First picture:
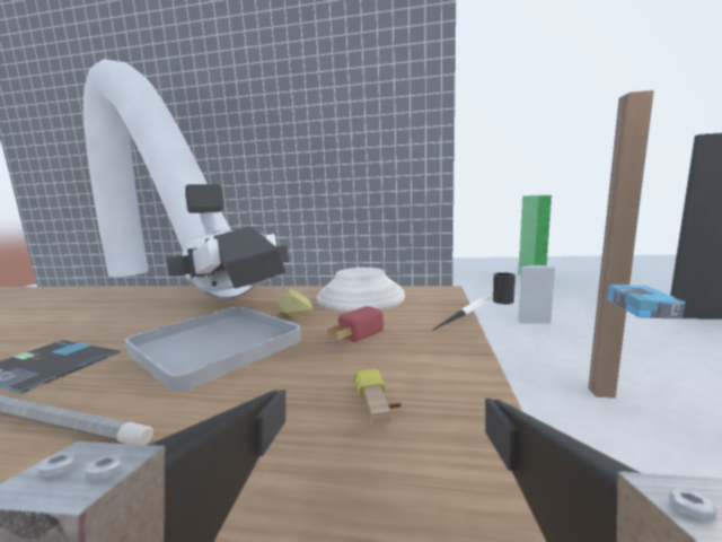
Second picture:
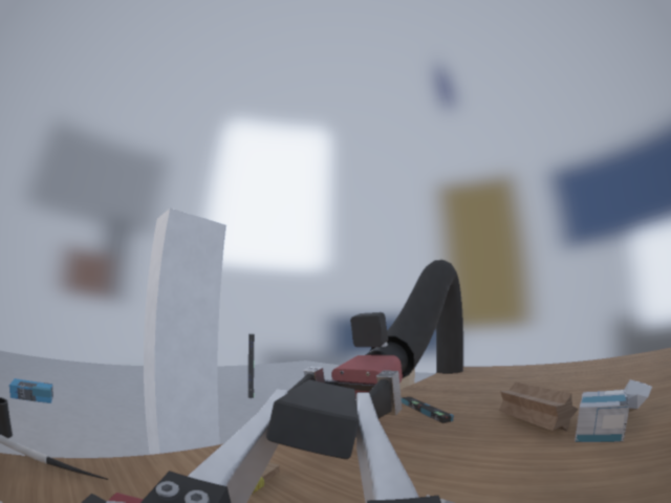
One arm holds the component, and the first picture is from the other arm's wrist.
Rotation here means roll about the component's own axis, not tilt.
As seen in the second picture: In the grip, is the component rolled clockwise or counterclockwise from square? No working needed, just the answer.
Clockwise
